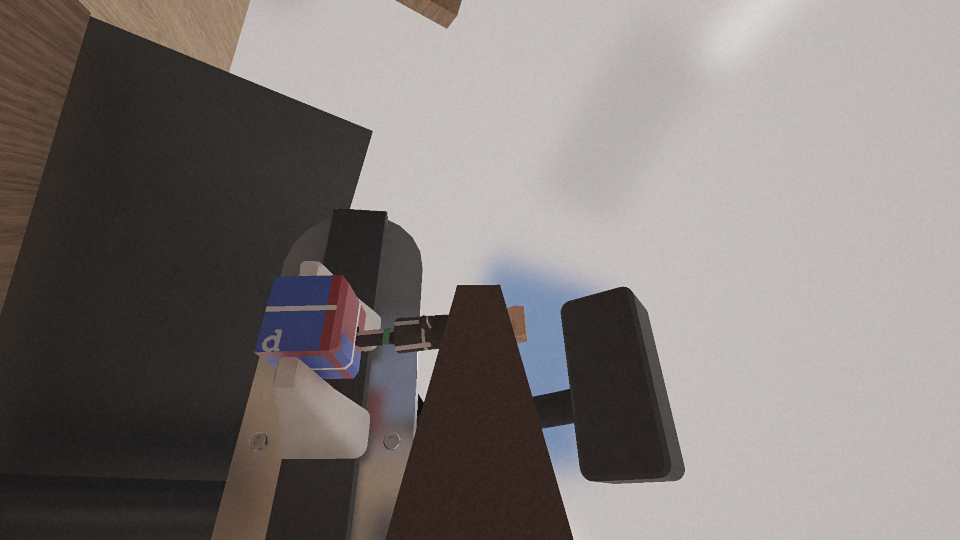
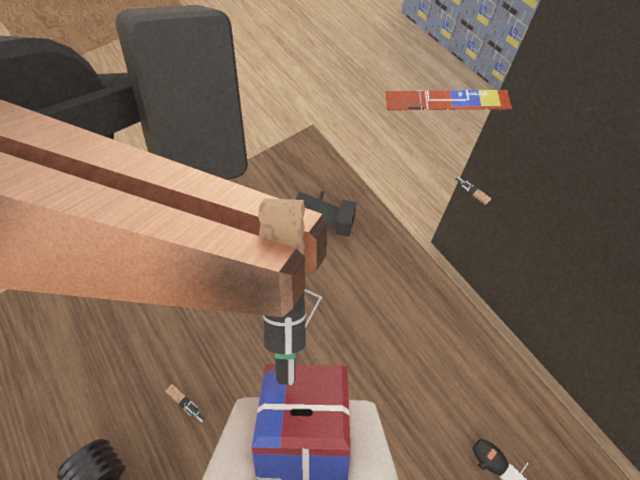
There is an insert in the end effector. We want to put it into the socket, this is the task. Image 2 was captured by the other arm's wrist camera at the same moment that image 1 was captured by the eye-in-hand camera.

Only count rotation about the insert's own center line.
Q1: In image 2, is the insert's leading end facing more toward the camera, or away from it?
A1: Away
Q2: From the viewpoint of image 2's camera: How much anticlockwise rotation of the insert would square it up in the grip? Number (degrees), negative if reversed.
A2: -16
